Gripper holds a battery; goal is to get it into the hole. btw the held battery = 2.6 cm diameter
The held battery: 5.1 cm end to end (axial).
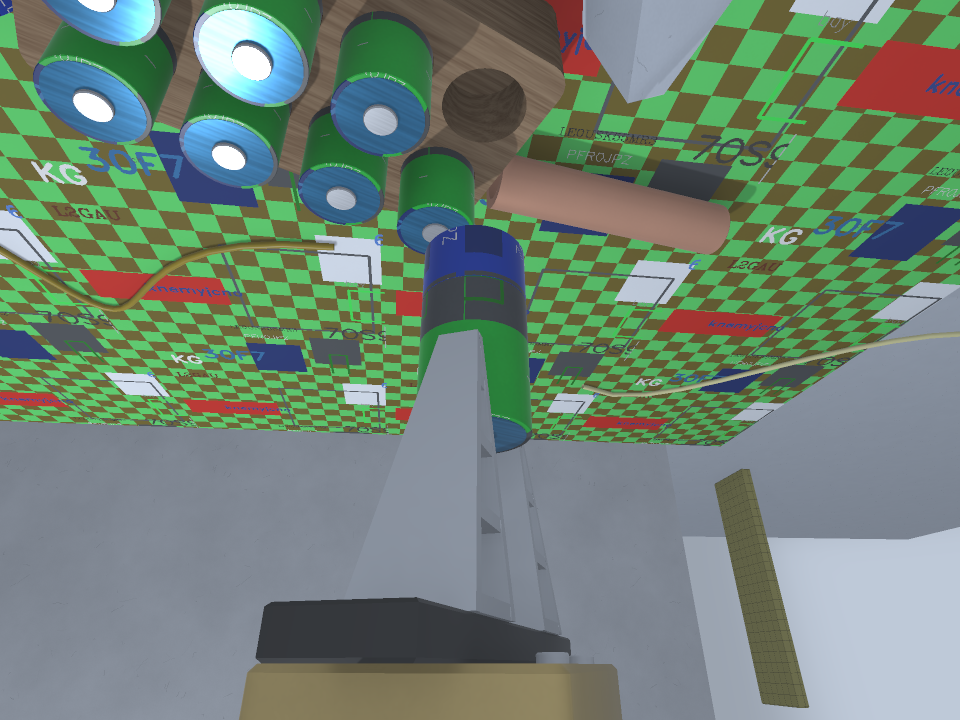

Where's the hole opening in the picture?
(484, 107)
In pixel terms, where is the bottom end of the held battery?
(474, 257)
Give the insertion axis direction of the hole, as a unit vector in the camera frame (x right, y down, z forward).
[-0.01, -0.88, 0.48]
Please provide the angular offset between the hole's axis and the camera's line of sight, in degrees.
37
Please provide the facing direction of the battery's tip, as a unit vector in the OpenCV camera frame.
[0.00, -0.88, 0.48]
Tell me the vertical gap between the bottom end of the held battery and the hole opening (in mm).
58.2
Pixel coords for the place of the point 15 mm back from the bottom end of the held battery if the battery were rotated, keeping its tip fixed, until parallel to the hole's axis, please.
(475, 305)
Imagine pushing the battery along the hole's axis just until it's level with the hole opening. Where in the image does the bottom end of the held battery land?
(472, 110)
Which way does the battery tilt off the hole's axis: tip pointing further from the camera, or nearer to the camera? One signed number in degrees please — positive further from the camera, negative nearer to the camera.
0
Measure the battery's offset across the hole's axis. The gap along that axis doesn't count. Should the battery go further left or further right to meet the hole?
right
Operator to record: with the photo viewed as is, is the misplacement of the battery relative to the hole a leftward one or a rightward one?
Leftward
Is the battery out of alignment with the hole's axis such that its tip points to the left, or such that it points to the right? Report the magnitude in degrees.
1° right
